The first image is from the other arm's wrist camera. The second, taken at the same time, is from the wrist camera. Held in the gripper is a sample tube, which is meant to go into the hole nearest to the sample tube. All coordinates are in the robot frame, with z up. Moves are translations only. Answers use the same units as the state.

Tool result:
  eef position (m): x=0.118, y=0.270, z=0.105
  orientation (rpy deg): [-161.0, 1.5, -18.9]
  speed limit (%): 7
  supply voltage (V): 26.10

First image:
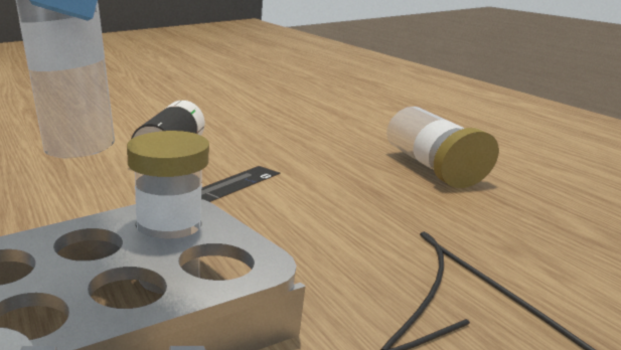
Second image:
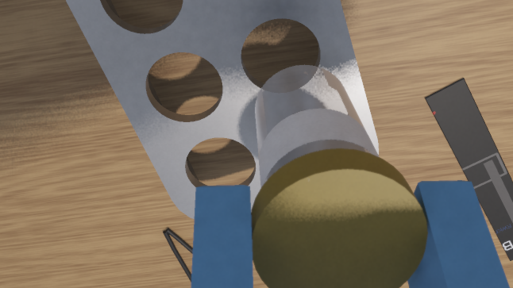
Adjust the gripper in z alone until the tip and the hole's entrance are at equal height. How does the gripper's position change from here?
x=0.000, y=0.000, z=-0.042
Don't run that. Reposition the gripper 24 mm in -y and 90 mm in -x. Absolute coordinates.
x=0.028, y=0.246, z=0.105
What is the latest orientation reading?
[-161.0, 1.5, -18.9]
